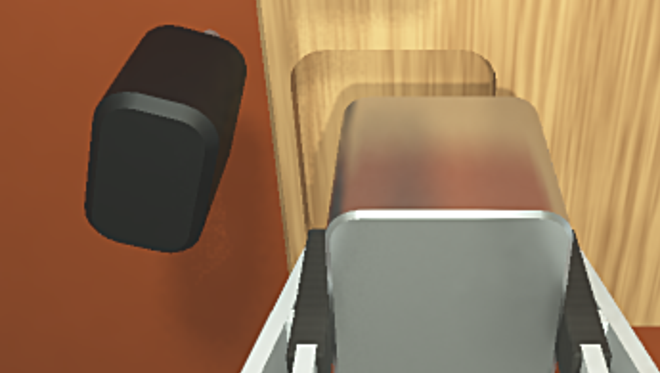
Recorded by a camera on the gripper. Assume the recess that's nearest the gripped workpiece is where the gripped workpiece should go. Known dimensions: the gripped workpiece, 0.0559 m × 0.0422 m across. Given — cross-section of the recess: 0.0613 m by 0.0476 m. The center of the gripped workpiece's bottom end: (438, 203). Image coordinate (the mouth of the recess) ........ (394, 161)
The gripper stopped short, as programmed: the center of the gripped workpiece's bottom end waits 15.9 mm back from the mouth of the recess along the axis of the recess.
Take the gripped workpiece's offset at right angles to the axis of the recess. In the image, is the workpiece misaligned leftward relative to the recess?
No

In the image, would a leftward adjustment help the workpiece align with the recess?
Yes

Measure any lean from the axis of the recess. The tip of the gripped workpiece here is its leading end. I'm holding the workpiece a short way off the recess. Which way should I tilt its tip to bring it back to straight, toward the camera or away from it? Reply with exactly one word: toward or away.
toward

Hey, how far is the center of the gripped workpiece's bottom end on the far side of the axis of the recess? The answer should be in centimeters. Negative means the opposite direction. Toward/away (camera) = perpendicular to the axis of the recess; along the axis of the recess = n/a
0.05

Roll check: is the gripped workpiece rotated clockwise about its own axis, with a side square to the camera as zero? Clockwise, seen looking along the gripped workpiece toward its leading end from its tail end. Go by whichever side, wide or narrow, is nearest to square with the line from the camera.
yes

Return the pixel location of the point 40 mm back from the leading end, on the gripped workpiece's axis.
(445, 327)

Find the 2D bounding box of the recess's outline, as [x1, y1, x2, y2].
[287, 49, 498, 256]

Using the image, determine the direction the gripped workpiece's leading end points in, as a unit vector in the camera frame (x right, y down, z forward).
[0.00, -0.51, 0.86]

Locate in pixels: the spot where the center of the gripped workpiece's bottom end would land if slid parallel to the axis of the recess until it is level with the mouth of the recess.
(436, 163)

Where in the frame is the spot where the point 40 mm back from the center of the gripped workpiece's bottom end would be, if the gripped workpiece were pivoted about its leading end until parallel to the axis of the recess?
(442, 333)

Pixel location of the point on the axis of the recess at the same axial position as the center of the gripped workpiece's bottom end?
(393, 201)
